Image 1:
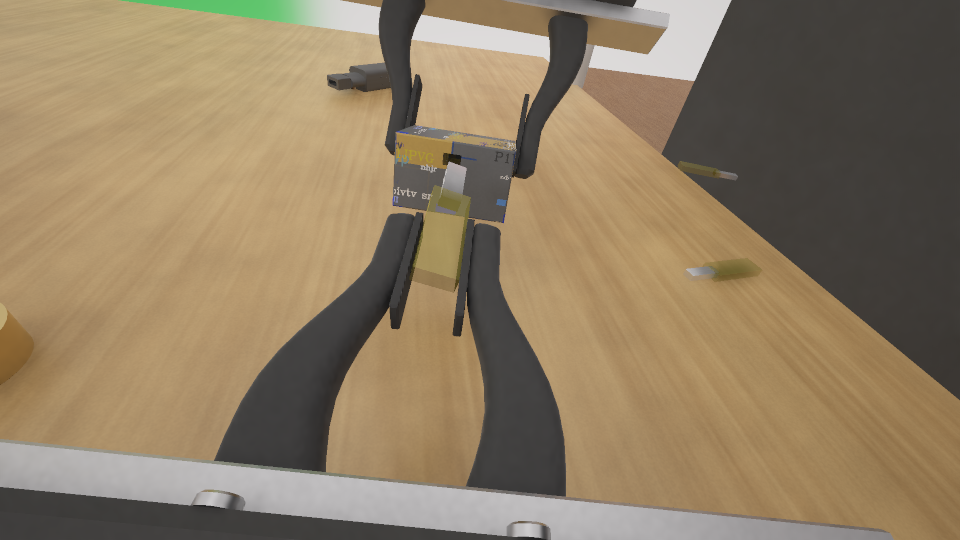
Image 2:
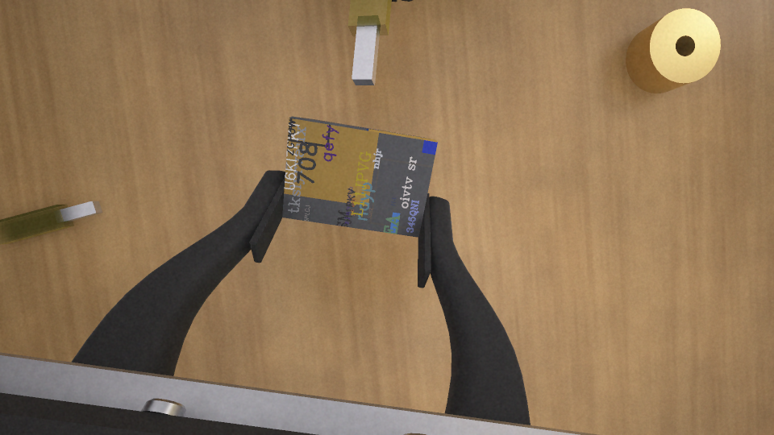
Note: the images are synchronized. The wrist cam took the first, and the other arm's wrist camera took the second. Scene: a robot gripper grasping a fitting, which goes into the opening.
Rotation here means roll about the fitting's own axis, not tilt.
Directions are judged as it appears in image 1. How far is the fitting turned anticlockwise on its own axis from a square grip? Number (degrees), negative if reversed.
-14
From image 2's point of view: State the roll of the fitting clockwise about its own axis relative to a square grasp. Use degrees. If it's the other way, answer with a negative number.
-14
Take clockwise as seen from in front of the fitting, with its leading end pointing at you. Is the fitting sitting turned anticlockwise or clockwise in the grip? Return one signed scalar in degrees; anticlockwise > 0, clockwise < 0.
14
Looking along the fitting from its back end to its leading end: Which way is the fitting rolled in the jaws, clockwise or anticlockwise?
Clockwise
